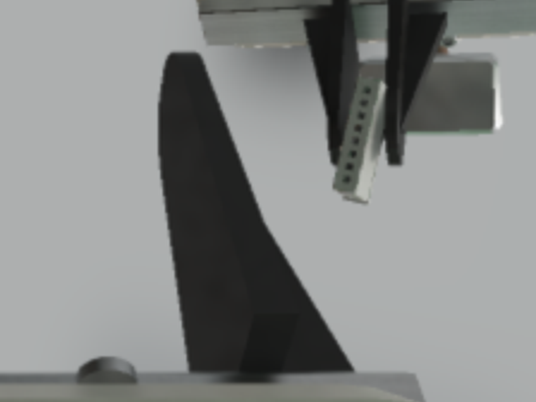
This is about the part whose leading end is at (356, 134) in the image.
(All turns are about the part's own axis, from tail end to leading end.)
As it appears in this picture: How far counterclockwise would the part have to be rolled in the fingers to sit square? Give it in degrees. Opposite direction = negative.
13
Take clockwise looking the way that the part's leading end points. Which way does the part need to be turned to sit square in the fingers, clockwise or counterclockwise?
Clockwise
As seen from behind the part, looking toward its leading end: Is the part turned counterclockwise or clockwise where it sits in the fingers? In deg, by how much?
Counterclockwise, 13°
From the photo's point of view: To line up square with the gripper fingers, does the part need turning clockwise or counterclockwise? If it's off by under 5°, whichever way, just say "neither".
Counterclockwise
